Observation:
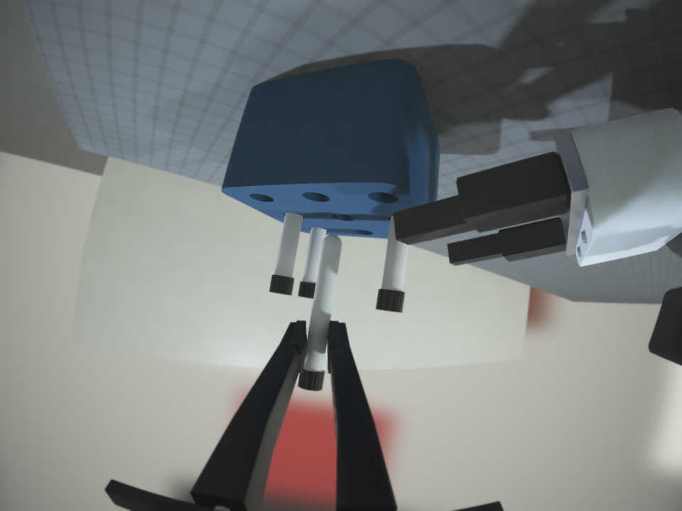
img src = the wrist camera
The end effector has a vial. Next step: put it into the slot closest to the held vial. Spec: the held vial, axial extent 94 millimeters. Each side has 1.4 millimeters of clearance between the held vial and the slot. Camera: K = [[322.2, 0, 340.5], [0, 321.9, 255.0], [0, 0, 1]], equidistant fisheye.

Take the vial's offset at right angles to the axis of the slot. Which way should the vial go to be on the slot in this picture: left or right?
right
